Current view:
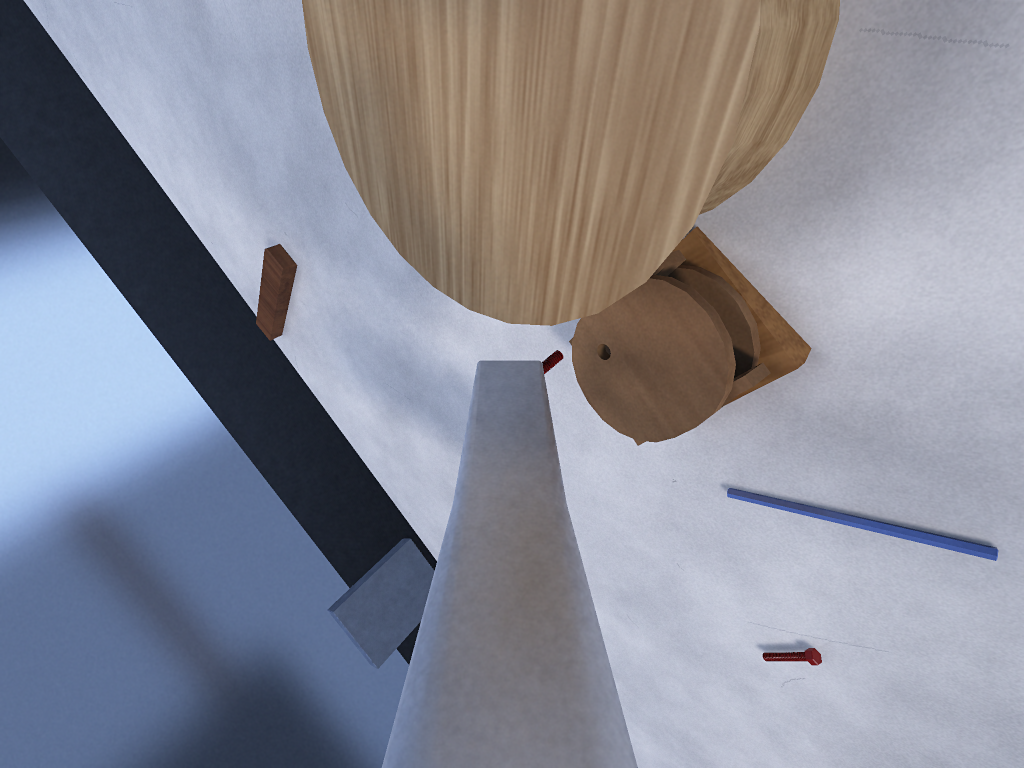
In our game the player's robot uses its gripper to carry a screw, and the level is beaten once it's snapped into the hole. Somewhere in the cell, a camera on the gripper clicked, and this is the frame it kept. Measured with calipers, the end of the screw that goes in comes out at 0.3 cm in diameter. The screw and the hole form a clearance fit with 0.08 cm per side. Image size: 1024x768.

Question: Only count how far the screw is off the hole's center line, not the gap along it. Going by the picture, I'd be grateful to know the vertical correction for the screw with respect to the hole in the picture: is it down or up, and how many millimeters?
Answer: Down, 4.2 mm
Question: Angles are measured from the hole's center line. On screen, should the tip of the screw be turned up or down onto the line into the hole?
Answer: down
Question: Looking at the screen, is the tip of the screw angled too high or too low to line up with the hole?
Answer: Too high
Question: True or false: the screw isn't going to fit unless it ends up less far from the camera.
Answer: True
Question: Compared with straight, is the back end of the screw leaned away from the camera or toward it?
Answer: Away from the camera
